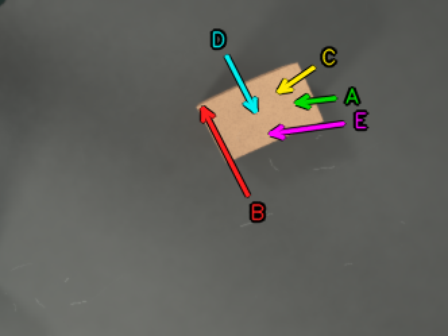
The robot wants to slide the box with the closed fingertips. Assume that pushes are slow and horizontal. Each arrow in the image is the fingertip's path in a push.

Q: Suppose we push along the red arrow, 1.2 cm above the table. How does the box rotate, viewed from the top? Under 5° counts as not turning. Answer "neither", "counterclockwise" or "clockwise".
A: clockwise
